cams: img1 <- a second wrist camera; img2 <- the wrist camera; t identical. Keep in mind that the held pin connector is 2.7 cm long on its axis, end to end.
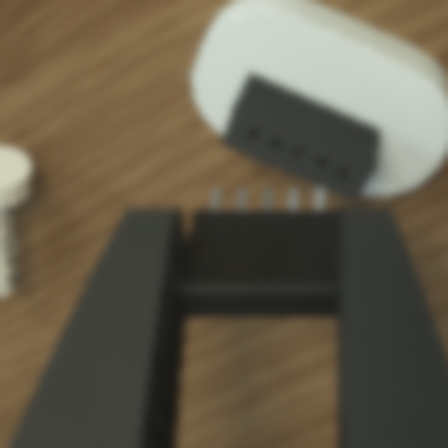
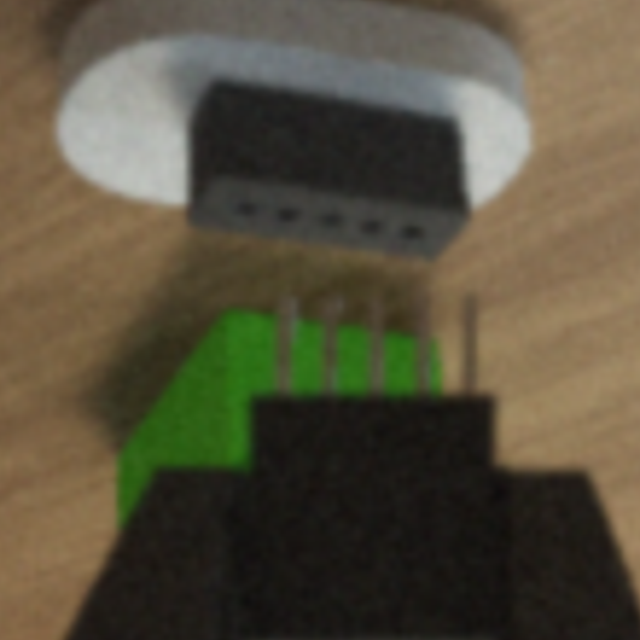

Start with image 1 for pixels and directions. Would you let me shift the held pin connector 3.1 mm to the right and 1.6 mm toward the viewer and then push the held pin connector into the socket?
Not yet. Swing the held pin connector's tail end 4 degrees to the left and 8 degrees away from the viewer, pivoting on its tip. Turn it 25 degrees clockwise, as seen from its tail end. Then make that move, and push it straight in.
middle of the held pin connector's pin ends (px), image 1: [268, 191]
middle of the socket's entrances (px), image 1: [299, 154]
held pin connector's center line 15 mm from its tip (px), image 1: [262, 249]
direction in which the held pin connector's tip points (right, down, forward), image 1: [0.00, -0.48, 0.88]
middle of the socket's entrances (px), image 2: [330, 220]
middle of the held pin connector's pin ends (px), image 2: [377, 297]
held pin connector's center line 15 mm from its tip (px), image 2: [373, 487]
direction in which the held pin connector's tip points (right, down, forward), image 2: [0.00, -0.95, 0.30]
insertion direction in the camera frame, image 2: [-0.09, -0.91, 0.41]
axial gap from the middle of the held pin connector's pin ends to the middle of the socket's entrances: 7.7 mm
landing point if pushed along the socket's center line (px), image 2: [371, 211]
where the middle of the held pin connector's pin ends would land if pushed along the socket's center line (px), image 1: [276, 159]
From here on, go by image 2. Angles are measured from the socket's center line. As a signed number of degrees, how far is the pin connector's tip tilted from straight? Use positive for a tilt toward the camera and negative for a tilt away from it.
+7°
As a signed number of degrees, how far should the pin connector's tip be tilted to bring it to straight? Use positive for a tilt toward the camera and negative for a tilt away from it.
-7°
